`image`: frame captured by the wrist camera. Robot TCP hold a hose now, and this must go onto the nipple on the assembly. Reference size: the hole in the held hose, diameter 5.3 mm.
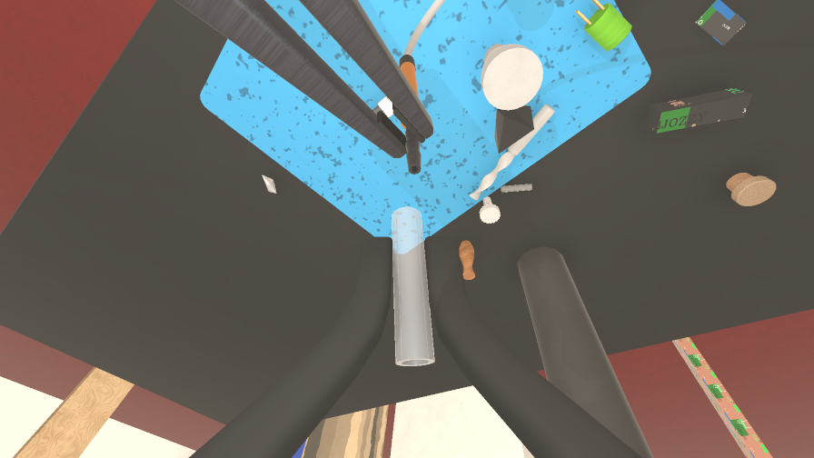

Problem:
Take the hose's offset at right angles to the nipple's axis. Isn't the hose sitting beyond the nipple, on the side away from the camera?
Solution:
No

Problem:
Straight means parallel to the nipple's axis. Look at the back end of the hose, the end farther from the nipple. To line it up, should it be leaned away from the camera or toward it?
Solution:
Toward it

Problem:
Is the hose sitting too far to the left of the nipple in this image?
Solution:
Yes

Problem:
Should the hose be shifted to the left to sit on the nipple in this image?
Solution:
No
